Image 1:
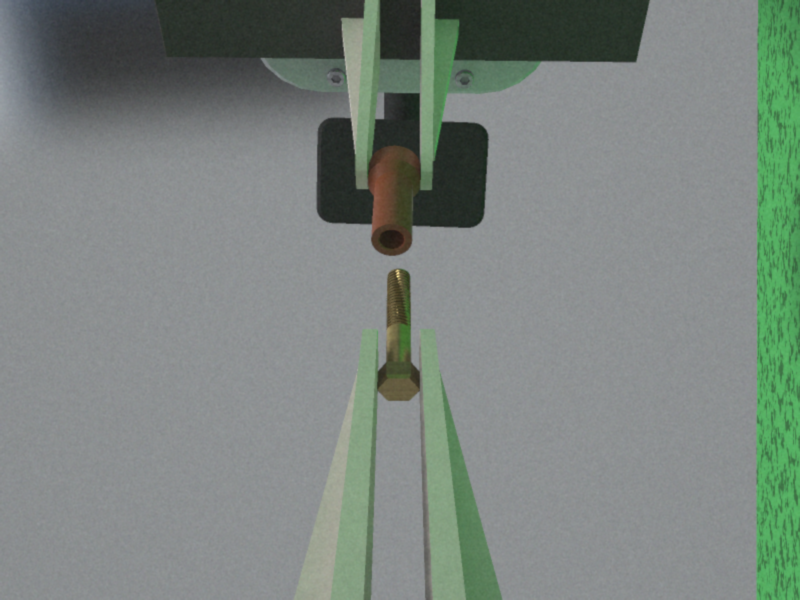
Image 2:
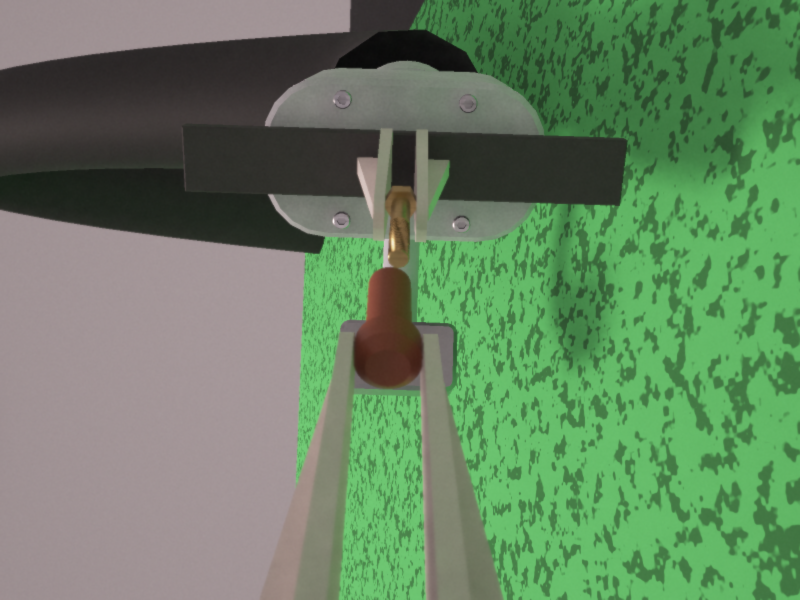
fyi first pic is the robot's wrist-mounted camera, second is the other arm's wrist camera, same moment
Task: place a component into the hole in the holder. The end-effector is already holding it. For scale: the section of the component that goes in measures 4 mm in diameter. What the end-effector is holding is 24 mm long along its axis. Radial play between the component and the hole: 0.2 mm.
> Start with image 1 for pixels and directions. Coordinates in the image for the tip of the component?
(398, 276)

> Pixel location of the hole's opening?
(391, 240)

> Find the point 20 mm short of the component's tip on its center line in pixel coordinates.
(398, 369)

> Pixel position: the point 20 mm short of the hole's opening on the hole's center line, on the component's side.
(388, 320)

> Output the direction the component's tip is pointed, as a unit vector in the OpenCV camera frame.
[0.00, -0.72, 0.69]

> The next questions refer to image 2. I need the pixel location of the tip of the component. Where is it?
(398, 259)

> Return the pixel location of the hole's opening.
(389, 285)

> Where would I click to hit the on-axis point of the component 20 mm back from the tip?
(400, 207)

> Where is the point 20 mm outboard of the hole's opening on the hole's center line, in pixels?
(391, 232)

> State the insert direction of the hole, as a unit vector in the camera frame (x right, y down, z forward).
[0.00, 0.52, -0.86]

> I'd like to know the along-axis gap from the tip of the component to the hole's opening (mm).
9.3 mm

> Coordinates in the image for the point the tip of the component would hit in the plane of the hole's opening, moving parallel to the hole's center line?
(398, 285)

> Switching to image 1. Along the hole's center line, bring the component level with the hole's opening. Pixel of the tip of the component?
(399, 240)

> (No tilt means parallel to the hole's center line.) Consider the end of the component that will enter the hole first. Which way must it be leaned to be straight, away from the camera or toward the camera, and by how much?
Away from the camera, 3°

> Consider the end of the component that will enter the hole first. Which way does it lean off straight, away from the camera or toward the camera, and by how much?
Toward the camera, 3°

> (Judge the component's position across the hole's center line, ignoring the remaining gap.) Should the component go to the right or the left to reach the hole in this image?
The left

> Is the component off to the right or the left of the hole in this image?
The right

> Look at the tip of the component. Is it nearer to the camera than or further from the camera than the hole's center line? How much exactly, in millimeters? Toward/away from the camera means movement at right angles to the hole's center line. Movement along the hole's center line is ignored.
Further, 0.1 mm

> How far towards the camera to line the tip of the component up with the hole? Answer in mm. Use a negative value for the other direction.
0.1

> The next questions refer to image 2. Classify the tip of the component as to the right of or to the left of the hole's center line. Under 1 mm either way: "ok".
Right

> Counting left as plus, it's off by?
-1.4 mm

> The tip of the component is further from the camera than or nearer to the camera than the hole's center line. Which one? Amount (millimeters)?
Nearer, 0.1 mm
